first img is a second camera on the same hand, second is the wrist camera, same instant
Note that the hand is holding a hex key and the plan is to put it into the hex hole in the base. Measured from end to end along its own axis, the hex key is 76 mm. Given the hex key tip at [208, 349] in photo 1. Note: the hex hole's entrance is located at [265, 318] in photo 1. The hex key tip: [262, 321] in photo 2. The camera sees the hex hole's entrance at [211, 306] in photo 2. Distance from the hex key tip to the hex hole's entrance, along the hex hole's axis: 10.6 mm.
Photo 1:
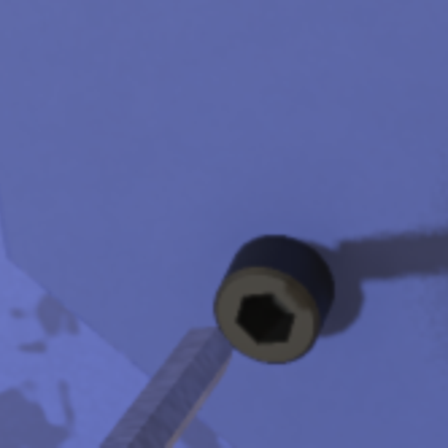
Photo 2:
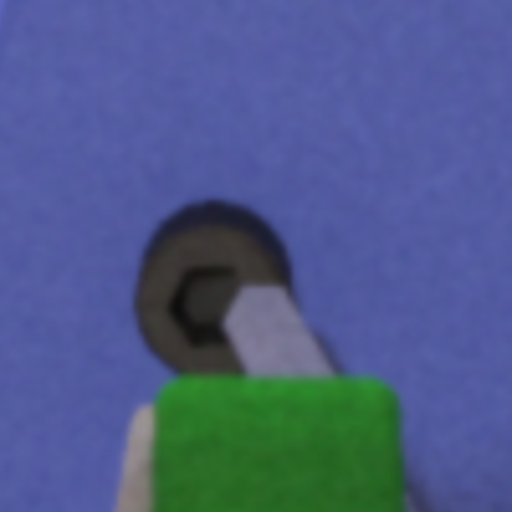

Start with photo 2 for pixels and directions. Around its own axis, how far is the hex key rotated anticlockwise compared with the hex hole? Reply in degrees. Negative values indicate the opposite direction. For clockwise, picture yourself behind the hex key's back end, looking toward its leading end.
-3
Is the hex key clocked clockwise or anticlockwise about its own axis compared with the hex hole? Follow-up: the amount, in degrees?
clockwise, 3 deg
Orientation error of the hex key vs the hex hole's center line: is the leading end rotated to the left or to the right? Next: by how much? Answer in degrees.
left, 8 deg
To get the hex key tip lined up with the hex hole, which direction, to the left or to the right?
left
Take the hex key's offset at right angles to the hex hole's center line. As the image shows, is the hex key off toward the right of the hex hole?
Yes
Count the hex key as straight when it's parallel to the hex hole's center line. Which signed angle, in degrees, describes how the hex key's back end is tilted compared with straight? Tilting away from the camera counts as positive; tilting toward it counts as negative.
-5°
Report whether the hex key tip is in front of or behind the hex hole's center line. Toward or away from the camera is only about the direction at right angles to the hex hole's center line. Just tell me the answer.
in front
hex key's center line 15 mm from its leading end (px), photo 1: [145, 434]
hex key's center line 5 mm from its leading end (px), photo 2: [275, 345]
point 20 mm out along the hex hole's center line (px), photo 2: [193, 433]
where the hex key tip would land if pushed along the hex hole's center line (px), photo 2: [267, 259]
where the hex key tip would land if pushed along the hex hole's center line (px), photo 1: [245, 273]
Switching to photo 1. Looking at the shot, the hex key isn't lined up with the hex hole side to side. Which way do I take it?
Right
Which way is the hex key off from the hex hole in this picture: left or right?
left
